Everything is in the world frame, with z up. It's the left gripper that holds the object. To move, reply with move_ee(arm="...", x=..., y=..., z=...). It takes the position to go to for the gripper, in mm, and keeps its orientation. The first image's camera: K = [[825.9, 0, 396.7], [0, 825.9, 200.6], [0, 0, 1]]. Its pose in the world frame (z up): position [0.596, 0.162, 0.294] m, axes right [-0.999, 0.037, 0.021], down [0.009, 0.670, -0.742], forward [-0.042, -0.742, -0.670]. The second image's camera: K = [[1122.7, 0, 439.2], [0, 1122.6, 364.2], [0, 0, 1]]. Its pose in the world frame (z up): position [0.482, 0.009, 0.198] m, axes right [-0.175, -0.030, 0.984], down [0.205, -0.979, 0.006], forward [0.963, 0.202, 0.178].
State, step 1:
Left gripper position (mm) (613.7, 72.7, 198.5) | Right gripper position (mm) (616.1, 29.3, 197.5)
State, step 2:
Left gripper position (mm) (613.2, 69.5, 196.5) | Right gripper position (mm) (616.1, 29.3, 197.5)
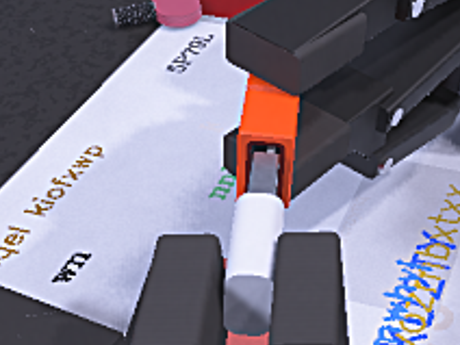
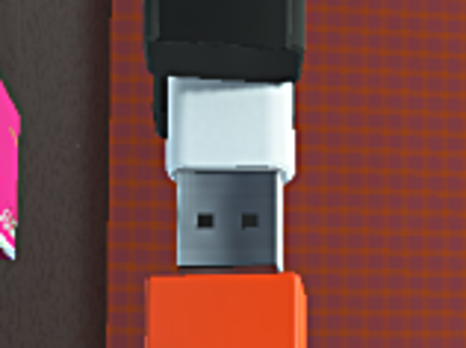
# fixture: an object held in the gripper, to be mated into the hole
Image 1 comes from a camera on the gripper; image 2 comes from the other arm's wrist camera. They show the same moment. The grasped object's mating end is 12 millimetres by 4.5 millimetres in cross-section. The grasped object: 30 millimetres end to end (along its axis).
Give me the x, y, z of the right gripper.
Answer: (616.1, 29.3, 197.5)
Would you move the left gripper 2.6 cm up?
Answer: move_ee(arm="left", x=613.2, y=69.5, z=222.5)
